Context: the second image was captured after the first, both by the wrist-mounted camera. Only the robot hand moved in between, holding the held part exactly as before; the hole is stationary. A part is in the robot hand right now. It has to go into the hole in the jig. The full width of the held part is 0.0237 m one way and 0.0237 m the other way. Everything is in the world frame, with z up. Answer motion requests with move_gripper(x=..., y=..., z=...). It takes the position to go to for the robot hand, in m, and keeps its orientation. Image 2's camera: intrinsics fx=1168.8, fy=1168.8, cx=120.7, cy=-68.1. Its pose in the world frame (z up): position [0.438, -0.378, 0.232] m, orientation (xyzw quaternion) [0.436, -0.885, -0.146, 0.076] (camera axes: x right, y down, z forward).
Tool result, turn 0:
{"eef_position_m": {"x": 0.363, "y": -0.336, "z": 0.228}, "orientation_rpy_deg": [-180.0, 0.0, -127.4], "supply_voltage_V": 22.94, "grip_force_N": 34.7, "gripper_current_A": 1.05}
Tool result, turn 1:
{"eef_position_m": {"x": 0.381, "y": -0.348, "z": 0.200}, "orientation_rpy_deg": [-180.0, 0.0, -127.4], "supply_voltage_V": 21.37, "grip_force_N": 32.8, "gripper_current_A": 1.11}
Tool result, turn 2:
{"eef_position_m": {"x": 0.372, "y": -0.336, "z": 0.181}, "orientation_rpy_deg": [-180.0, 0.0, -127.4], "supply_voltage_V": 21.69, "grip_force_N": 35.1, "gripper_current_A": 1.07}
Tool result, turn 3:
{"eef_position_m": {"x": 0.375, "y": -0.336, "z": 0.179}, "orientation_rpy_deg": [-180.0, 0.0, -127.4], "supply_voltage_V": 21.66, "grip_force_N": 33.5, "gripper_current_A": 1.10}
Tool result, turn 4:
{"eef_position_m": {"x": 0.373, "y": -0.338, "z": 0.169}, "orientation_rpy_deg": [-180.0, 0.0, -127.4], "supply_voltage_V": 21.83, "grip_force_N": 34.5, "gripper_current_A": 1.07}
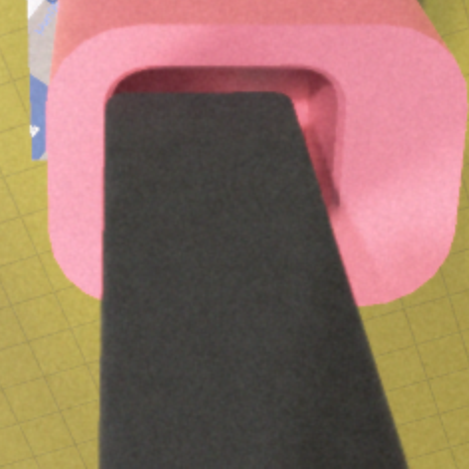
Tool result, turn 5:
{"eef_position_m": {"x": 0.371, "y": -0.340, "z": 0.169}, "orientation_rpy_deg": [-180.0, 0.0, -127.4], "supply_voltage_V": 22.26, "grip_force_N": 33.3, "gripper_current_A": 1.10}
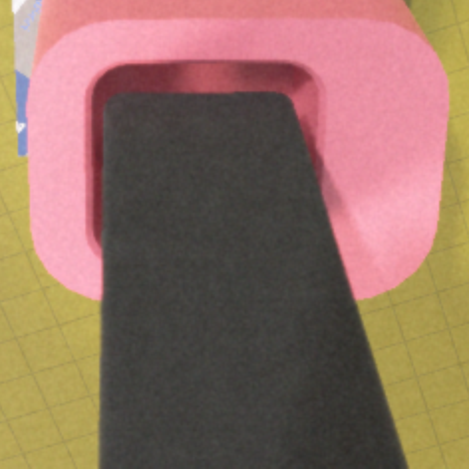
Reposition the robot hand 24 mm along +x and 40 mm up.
move_gripper(x=0.395, y=-0.340, z=0.209)
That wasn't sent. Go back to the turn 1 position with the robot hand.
move_gripper(x=0.381, y=-0.348, z=0.200)
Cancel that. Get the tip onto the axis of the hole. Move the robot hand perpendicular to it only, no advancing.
move_gripper(x=0.371, y=-0.341, z=0.169)
